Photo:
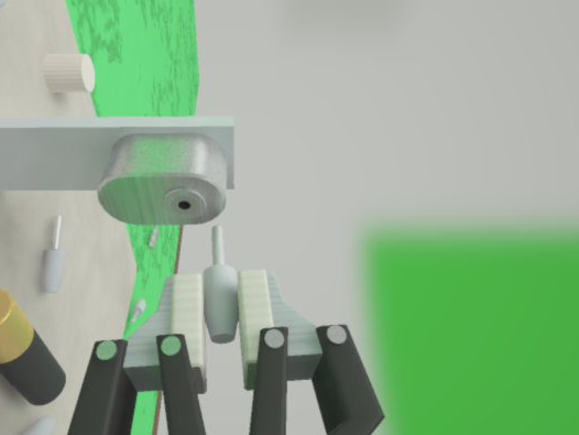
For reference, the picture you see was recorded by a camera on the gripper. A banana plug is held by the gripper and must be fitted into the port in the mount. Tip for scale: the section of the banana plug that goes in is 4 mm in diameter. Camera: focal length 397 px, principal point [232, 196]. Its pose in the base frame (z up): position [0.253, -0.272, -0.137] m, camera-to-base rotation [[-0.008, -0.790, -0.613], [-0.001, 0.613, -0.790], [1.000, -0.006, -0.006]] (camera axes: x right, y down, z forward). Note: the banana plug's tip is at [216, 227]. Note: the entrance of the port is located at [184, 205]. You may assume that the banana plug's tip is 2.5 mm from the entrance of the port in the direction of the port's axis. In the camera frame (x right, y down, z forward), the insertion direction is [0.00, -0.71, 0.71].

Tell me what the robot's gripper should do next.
Tilt the banana plug's tail end 4° to the left and 2° toward the viewer, pivoting on its tip. Shift the banana plug 11.4 mm to the left and 7.3 mm toward the viewer. Then push it straight in.
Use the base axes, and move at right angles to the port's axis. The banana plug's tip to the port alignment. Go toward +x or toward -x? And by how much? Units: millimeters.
+x, 8.5 mm
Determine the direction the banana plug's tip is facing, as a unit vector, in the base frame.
[0.17, -0.98, -0.07]
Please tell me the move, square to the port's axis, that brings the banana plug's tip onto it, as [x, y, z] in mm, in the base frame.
[8.5, 1.1, -10.5]
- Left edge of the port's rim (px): [177, 204]
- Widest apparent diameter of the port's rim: 13 px
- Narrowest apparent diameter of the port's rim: 9 px
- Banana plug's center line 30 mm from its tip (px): [221, 309]
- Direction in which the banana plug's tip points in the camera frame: [-0.07, -0.74, 0.67]
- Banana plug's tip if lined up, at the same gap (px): [183, 210]
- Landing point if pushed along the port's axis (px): [217, 222]
